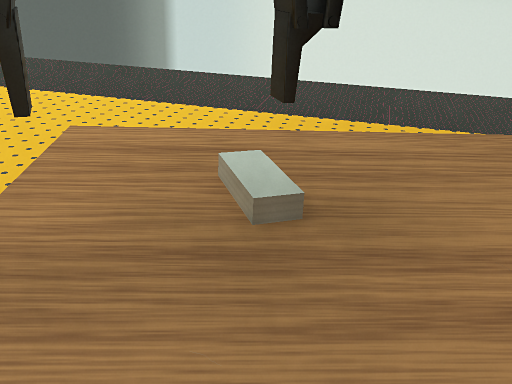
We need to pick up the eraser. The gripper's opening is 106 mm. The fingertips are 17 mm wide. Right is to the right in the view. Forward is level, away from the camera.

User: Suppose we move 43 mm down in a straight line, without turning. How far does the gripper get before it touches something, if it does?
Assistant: About 37 mm
